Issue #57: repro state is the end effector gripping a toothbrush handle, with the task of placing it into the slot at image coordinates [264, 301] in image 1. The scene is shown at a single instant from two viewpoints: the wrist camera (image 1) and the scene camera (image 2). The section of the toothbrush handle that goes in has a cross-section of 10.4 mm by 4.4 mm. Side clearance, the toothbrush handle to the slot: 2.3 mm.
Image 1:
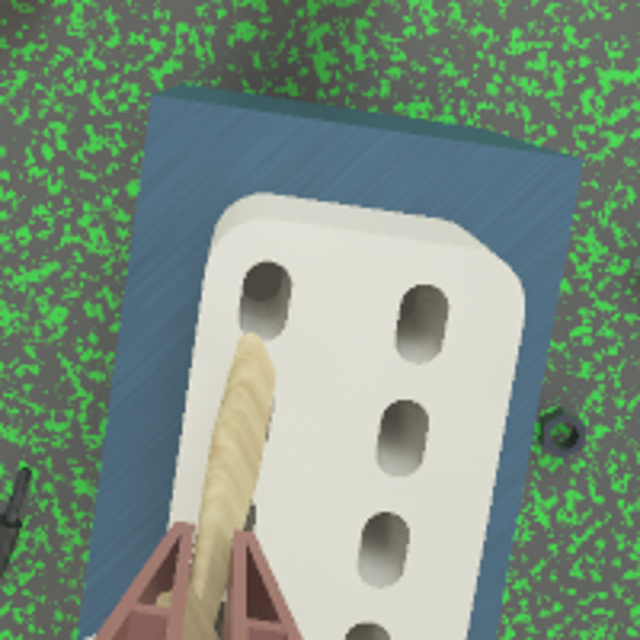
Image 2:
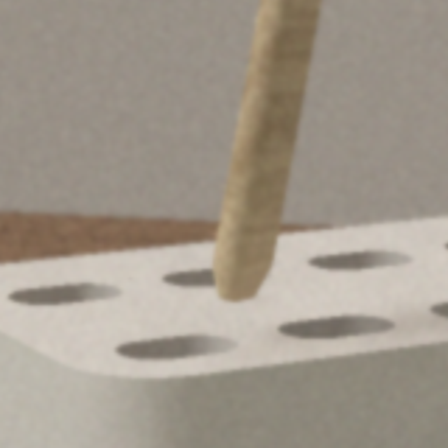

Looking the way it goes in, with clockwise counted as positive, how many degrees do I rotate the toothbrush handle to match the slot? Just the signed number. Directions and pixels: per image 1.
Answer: +31.7
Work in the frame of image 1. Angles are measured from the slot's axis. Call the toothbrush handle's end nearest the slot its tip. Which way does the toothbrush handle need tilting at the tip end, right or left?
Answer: Left
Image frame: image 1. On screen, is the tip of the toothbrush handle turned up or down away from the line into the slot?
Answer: up
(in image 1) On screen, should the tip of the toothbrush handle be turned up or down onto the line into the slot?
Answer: down
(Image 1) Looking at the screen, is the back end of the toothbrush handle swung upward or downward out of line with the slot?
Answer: downward
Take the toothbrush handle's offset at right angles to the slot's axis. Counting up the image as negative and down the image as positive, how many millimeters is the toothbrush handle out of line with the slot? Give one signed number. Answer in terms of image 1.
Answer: +7.8 mm
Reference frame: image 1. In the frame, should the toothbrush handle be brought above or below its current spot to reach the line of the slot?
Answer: Above
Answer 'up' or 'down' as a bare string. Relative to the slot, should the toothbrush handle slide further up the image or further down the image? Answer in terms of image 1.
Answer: up
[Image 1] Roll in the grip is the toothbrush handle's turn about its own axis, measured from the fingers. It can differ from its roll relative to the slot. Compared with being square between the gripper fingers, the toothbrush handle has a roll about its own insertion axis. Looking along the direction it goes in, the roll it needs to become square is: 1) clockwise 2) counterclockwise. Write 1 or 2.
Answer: 1
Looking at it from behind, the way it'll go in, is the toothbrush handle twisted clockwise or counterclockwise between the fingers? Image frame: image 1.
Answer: counterclockwise
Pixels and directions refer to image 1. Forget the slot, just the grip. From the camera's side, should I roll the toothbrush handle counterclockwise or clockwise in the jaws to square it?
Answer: clockwise
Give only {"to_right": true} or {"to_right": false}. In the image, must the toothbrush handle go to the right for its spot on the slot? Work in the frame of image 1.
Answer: {"to_right": true}
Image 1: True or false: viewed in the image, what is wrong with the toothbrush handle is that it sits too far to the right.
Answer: False
